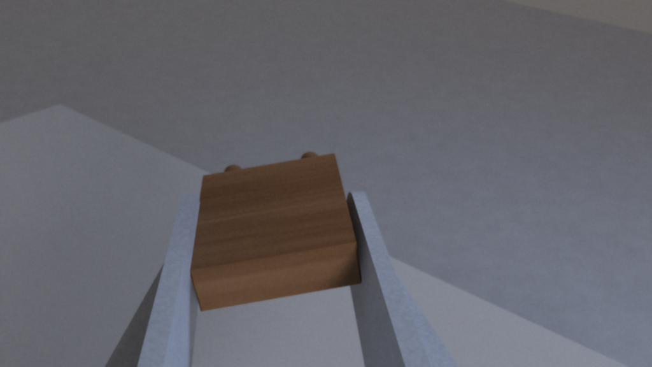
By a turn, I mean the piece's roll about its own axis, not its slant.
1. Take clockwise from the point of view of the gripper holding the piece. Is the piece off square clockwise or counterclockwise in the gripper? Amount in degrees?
counterclockwise, 10°
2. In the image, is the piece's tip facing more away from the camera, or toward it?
away
